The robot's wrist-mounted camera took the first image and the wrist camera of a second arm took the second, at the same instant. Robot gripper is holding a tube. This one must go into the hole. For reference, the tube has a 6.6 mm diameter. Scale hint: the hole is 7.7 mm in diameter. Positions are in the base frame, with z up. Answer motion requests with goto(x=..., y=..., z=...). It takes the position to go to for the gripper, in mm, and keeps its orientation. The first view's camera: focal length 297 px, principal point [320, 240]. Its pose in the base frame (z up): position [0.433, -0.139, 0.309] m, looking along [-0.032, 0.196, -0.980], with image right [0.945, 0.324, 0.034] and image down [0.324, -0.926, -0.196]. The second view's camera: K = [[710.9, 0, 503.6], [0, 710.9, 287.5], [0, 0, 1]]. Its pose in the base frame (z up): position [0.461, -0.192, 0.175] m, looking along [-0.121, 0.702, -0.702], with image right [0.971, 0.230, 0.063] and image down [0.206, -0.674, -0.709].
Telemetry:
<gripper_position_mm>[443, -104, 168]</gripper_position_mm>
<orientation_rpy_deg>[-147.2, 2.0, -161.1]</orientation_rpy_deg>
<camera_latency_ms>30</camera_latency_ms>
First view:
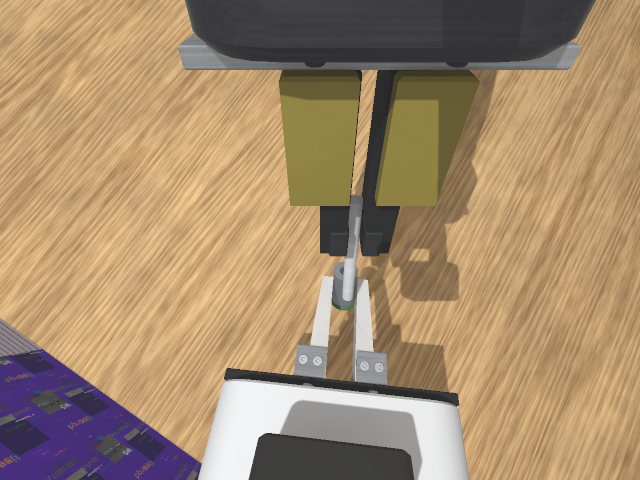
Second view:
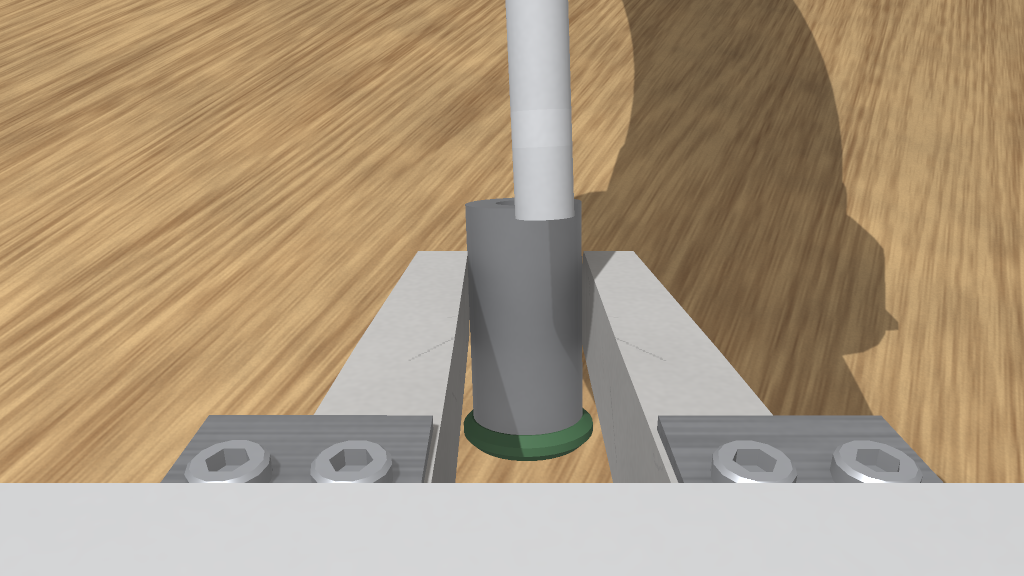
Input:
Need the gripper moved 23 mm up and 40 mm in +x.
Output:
goto(x=483, y=-104, z=191)
